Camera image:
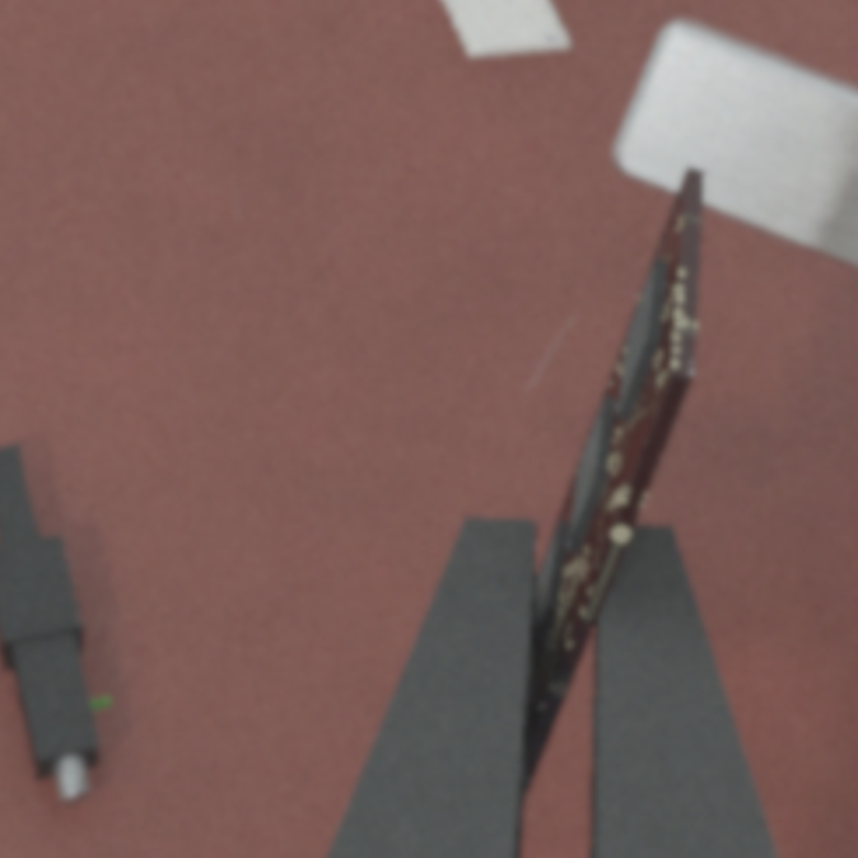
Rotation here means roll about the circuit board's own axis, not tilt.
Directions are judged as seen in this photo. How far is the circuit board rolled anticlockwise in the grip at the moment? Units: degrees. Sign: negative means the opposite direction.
-14

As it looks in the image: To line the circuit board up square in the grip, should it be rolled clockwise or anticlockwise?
Anticlockwise
